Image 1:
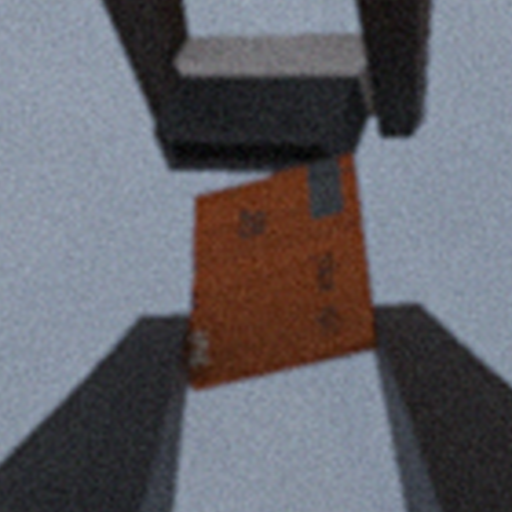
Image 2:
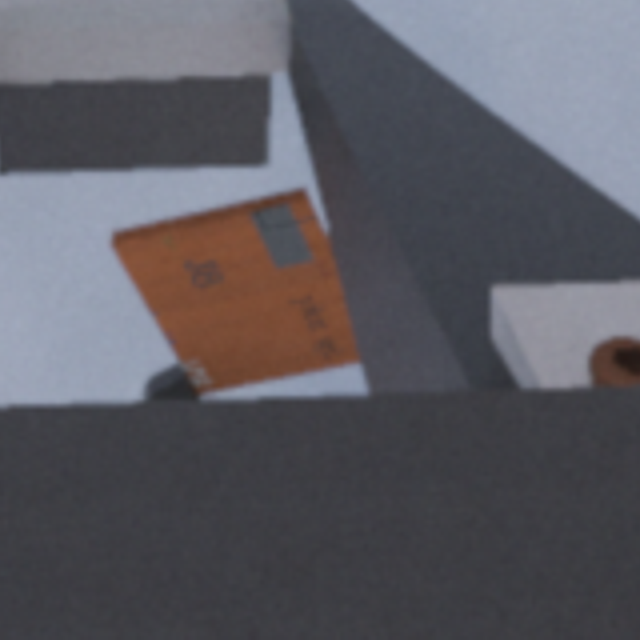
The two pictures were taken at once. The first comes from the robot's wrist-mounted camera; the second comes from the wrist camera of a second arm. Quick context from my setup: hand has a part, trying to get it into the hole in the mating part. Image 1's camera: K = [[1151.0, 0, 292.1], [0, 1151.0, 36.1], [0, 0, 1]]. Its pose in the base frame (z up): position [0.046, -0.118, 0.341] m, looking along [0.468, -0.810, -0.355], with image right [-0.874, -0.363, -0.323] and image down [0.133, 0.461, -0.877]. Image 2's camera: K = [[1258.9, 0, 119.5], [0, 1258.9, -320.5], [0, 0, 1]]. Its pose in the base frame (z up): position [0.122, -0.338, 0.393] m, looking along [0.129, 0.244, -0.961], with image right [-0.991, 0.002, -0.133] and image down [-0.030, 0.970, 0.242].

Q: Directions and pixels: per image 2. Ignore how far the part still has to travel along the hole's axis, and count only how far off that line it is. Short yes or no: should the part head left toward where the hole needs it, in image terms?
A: Yes
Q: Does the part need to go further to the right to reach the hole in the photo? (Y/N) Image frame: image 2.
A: N
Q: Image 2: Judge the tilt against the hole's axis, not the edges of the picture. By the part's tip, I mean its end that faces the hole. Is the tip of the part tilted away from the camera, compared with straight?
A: No
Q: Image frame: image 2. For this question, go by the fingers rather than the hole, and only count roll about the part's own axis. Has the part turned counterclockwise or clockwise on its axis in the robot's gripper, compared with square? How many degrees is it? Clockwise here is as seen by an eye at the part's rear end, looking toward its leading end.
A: counterclockwise, 17 degrees
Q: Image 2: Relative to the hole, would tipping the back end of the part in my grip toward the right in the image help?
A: No
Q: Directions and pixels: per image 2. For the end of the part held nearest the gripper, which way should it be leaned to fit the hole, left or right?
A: left
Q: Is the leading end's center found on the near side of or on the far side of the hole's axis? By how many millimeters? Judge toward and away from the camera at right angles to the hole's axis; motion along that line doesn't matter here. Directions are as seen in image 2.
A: near side, 3 mm
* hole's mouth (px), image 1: (246, 154)
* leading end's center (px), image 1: (274, 178)
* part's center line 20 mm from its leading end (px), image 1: (279, 289)
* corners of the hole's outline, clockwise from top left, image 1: (168, 143), (322, 146), (329, 166), (176, 162)
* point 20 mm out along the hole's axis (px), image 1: (200, 253)
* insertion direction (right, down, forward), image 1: [0.30, -0.62, 0.73]
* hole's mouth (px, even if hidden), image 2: (132, 143)
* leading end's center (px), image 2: (206, 215)
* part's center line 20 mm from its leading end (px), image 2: (259, 316)
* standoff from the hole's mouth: 8 mm
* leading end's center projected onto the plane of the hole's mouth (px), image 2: (206, 163)
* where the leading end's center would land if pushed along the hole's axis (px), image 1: (291, 139)
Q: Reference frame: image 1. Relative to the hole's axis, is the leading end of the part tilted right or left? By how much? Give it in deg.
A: left, 18 degrees
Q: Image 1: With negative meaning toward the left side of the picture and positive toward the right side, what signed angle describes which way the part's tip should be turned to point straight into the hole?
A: +18°
